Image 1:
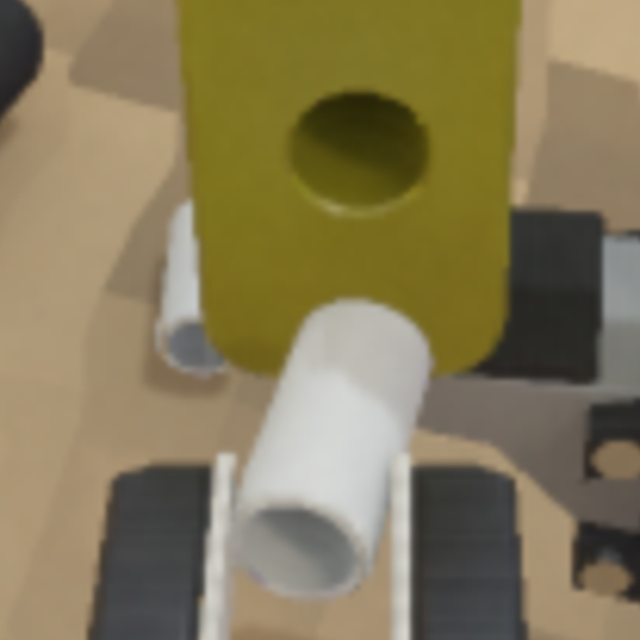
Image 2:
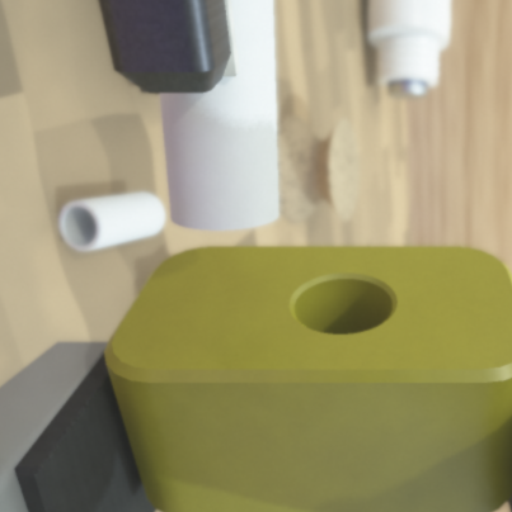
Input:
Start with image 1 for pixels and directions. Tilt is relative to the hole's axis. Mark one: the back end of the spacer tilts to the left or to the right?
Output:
left
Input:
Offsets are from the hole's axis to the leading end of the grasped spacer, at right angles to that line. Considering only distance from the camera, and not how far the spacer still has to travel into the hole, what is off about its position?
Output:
It is too far from the camera
